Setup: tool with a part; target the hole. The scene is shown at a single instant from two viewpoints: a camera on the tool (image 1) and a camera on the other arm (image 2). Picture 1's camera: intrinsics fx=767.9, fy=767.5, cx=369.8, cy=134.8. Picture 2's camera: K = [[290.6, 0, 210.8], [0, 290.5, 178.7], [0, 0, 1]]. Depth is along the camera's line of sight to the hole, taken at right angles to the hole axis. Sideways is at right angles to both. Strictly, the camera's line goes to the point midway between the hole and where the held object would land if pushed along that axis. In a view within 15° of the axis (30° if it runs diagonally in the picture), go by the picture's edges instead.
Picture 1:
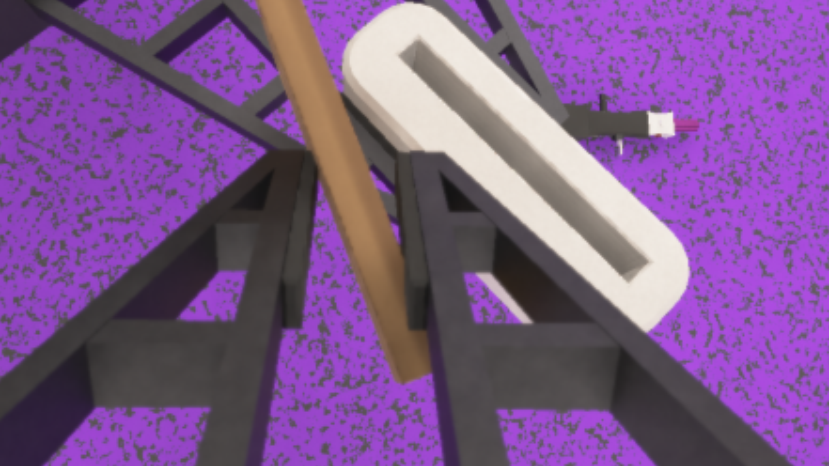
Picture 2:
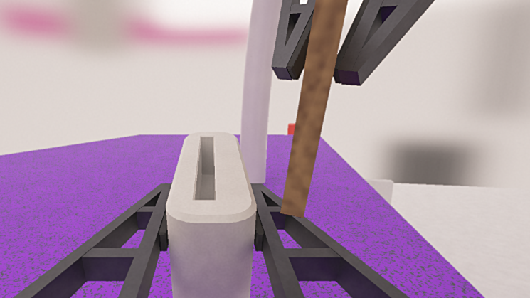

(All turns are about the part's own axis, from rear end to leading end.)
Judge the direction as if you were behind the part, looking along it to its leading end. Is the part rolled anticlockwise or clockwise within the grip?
Anticlockwise
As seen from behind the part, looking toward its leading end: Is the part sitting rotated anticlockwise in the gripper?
Yes
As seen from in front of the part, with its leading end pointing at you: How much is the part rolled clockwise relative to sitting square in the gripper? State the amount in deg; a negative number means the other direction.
21
